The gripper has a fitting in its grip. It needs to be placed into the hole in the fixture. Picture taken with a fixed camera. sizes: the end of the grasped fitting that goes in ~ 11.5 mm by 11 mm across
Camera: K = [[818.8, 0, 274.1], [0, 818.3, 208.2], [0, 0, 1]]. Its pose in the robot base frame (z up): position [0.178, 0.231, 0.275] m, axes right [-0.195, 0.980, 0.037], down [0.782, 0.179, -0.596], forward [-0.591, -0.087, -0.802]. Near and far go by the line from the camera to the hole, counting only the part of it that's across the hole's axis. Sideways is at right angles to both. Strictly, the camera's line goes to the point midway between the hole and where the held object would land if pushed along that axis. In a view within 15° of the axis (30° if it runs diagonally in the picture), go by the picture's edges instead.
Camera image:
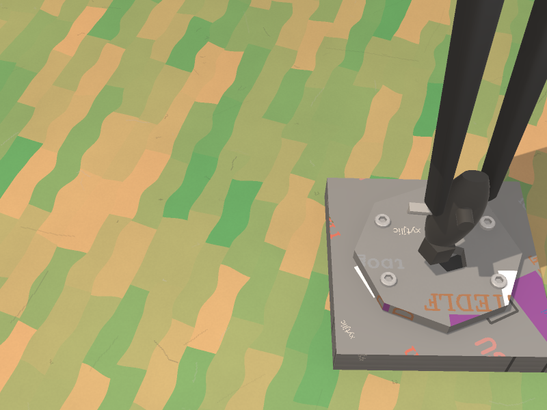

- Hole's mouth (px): (450, 256)
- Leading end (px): (433, 252)
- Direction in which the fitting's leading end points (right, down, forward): [-0.12, 0.56, 0.82]
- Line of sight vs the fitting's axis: 35.9°
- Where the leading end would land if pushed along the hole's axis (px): (428, 266)

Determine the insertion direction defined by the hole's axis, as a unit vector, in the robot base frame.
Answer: [0.00, 0.00, -1.00]

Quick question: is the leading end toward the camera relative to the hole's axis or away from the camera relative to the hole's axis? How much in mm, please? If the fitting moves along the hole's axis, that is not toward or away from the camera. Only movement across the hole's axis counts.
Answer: Toward, 7.6 mm

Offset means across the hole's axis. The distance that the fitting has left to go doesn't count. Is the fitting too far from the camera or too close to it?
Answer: Too close to the camera, by 7.6 mm.

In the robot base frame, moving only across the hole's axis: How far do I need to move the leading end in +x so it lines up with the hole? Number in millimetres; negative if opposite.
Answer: -6.2

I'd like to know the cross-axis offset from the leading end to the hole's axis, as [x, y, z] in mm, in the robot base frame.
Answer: [-6.2, 7.7, 0.0]

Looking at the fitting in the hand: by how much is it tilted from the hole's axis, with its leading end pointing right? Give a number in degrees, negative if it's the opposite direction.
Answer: -5.4

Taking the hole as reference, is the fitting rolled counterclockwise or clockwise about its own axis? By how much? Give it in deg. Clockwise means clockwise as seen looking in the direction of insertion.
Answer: Clockwise, 0.6°

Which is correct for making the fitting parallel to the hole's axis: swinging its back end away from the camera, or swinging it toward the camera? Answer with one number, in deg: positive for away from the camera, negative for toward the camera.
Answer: 0.2

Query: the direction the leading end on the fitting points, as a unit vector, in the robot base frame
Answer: [-0.02, -0.09, -1.00]

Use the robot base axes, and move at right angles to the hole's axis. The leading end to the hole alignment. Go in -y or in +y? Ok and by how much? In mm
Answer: +y, 7.7 mm
